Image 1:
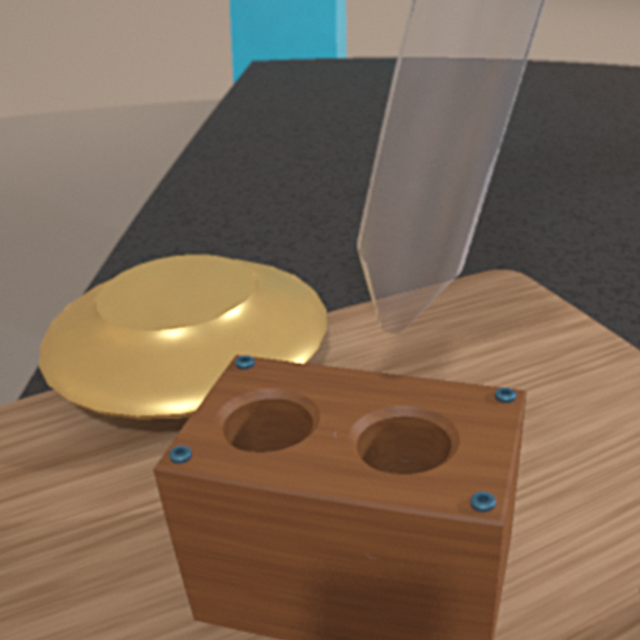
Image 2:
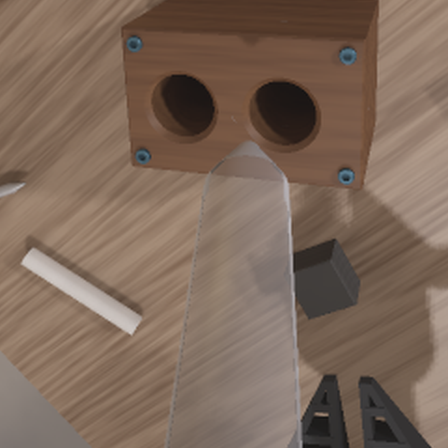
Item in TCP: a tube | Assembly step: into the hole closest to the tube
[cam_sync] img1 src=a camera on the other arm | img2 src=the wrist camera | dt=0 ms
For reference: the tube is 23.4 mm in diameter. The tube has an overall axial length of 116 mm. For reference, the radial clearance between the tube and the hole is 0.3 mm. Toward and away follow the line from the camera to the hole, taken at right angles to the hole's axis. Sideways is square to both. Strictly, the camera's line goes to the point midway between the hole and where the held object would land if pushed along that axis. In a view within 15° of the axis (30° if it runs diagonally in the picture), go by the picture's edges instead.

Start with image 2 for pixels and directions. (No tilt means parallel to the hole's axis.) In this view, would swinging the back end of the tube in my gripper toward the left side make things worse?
No
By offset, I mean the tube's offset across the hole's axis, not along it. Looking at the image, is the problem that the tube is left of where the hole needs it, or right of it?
It's left of it.
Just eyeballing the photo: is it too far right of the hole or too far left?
It's too far left.
